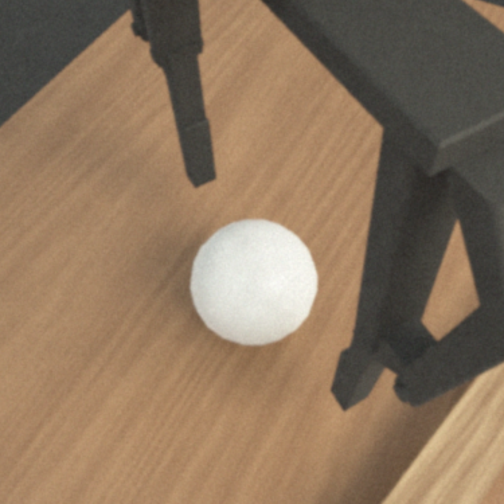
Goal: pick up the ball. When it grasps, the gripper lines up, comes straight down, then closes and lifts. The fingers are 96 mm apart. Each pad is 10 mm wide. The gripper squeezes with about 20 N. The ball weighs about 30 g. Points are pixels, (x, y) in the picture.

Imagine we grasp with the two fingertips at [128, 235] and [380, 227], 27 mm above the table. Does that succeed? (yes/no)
no
